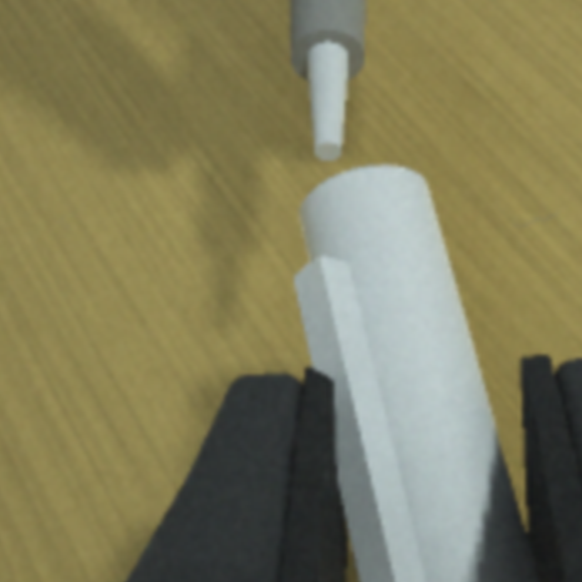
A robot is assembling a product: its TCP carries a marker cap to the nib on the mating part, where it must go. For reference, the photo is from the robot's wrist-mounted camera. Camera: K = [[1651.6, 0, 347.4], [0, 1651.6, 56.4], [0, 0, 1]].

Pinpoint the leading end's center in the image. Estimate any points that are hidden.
(362,199)

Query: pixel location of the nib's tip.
(328,151)

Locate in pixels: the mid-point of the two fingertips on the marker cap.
(432,452)

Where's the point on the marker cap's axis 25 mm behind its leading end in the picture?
(451,544)

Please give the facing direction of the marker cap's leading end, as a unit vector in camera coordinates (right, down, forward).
[-0.21, -0.79, 0.57]

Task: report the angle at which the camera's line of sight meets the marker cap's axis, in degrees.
60 degrees

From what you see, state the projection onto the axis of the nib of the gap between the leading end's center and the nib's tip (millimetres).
7.0 mm

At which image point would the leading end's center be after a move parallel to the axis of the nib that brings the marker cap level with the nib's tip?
(361,128)

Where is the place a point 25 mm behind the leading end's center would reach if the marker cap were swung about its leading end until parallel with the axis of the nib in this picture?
(370,515)

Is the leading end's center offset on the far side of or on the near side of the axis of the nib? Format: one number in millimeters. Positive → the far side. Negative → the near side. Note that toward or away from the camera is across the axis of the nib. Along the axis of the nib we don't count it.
-2.4

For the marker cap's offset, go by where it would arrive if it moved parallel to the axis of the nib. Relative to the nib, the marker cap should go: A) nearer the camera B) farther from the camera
B

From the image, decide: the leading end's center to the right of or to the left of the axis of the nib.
Right

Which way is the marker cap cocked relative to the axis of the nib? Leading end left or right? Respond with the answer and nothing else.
Left

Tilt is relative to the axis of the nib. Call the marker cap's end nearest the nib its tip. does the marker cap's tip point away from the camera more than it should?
no
